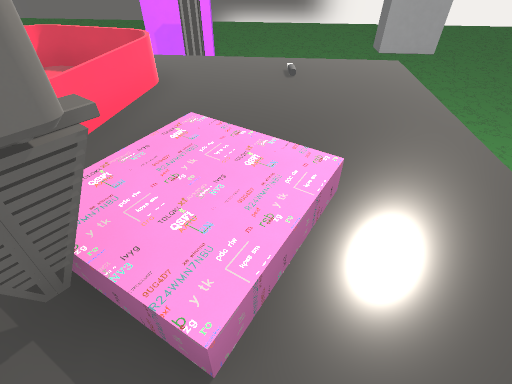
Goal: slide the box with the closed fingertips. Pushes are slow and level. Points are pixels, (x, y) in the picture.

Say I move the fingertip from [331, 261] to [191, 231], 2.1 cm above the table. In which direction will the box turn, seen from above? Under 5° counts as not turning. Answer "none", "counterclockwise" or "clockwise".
clockwise
